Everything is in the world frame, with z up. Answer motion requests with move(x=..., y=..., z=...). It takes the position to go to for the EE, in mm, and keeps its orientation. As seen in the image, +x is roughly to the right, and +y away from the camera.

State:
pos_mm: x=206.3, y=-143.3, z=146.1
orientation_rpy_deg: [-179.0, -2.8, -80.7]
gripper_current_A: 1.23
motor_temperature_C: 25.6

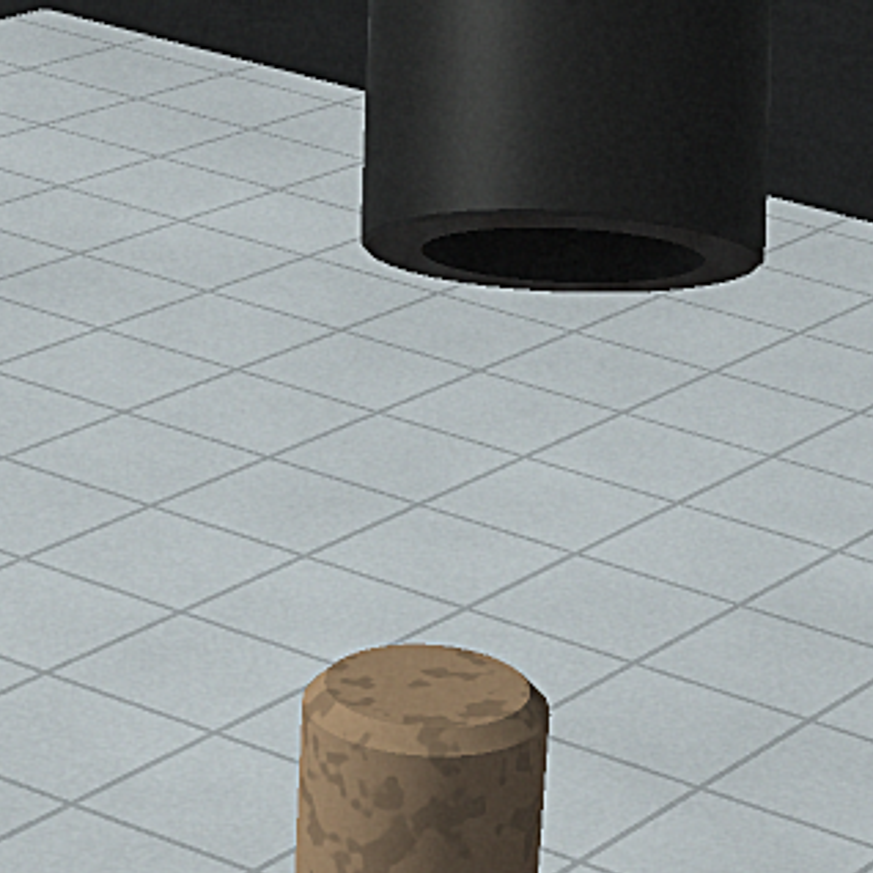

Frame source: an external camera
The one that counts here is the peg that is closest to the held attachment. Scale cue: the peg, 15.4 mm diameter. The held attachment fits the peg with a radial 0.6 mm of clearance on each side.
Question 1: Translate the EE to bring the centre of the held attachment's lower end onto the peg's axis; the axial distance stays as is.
move(x=199.5, y=-141.4, z=146.1)
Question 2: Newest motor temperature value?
25.6 C
